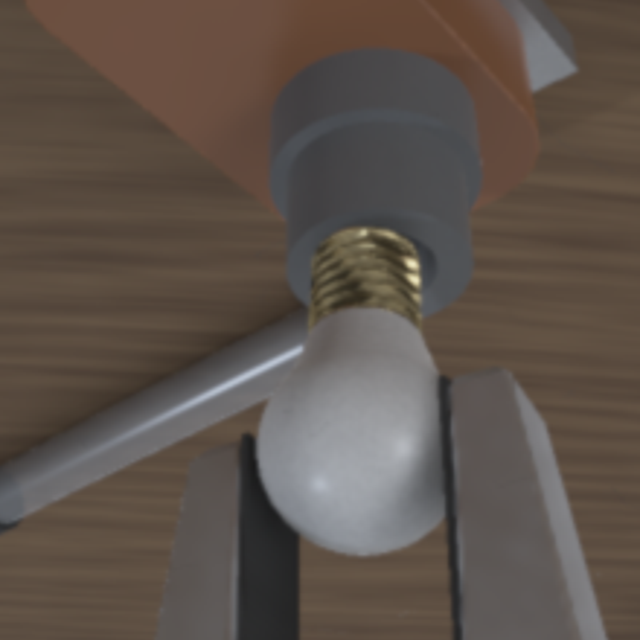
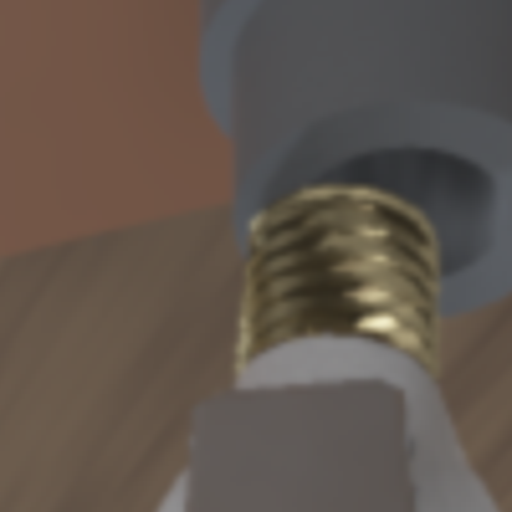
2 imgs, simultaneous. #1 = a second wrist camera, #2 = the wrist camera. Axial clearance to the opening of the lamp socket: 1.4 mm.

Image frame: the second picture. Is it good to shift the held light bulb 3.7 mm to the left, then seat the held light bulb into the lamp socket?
Not yet. That move goes the wrong way. Tilt the held light bulb's back end 4° to the right, pivoting on its leading end. Move the held light bulb 3.7 mm to the right. Then push it straight in.
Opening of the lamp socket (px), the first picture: [379, 269]
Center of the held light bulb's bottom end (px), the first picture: [365, 261]
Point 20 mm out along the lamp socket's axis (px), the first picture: [386, 420]
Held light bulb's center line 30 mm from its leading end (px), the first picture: [362, 490]
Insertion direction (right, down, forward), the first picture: [-0.04, -0.88, 0.48]
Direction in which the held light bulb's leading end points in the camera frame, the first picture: [0.00, -0.84, 0.54]
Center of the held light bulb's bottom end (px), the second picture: [343, 241]
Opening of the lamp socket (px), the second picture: [402, 217]
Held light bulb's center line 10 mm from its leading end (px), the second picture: [338, 371]
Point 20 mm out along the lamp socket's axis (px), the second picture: [422, 482]
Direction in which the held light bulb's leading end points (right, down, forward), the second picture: [0.03, -0.87, 0.48]
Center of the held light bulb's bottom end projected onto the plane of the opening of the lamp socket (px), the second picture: [342, 223]
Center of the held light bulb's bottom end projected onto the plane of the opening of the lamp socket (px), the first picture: [365, 251]
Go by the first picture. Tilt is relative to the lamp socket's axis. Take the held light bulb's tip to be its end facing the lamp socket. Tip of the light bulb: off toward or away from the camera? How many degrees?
Away, 4°
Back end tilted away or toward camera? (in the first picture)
toward
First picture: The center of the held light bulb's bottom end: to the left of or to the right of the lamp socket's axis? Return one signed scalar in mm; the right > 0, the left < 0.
-1.5
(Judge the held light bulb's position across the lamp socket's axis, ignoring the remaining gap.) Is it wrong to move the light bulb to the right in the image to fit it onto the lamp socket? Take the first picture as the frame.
No
